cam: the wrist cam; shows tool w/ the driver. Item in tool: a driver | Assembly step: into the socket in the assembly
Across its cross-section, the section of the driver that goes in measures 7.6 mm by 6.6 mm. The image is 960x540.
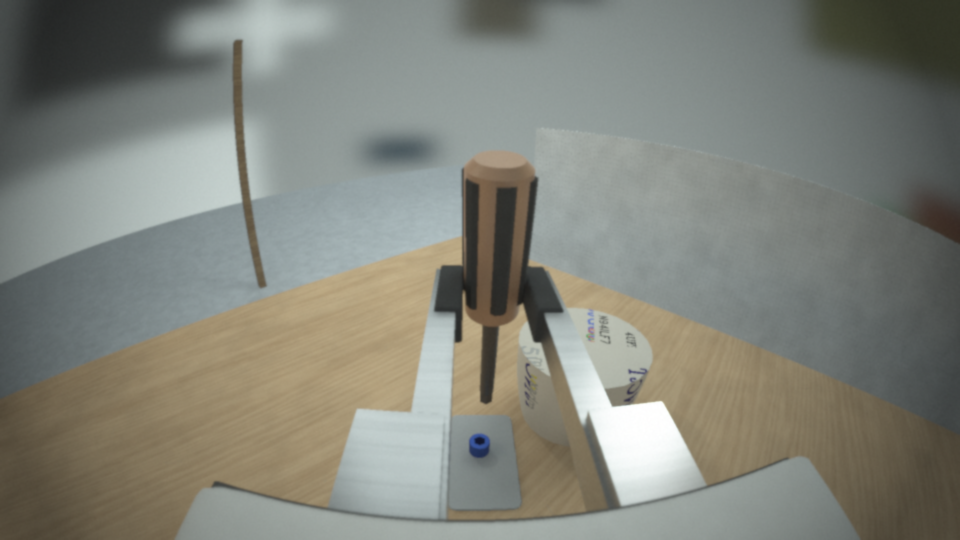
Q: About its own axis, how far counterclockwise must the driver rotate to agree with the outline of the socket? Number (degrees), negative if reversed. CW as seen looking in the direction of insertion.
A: 0
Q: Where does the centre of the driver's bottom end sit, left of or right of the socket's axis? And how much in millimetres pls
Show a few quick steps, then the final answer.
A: Tip at (485, 399), socket at (479, 440)
Gap along the axis ≈ 40.4 mm
Pushed straight in, it lands at (483, 443)
Its miss has a component of 3.5 px right
Scale that way ≈ 1.57 px/mm
Offset = 3.5 / 1.57 = 2.2 mm
Answer: Right, 2.2 mm
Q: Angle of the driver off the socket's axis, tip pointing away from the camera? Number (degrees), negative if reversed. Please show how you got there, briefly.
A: If it were straight, the driver would be seen about 45° from end-on
It's seen about 32° from end-on
Its rear end leans 45 - 32 = 13° towards the camera, so its tip points away from the camera
Answer: 13
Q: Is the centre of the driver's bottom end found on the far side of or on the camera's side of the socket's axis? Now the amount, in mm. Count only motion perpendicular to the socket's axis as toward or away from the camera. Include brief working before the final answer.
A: Tip at (485, 399), socket at (479, 440)
Gap along the axis ≈ 40.4 mm
Pushed straight in, it lands at (483, 443)
Its miss has a component of 2.0 px towards the camera
Scale that way ≈ 1.18 px/mm
Offset = 2.0 / 1.18 = 1.7 mm
Answer: Camera's side, 1.7 mm
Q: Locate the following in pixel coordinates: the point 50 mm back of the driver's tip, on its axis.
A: (489, 342)
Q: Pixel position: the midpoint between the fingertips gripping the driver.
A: (492, 280)
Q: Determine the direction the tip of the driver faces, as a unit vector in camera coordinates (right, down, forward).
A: [-0.01, 0.79, 0.61]
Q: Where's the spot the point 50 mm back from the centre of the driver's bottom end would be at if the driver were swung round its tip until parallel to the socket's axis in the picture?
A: (490, 326)
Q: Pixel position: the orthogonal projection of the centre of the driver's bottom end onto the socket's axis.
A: (482, 397)
